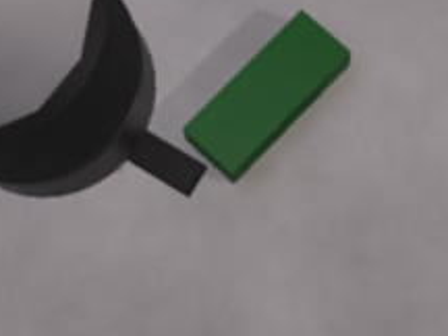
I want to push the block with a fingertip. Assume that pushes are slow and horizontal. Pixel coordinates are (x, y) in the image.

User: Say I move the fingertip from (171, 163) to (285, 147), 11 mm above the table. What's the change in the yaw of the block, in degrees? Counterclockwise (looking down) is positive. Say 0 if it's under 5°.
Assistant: 31
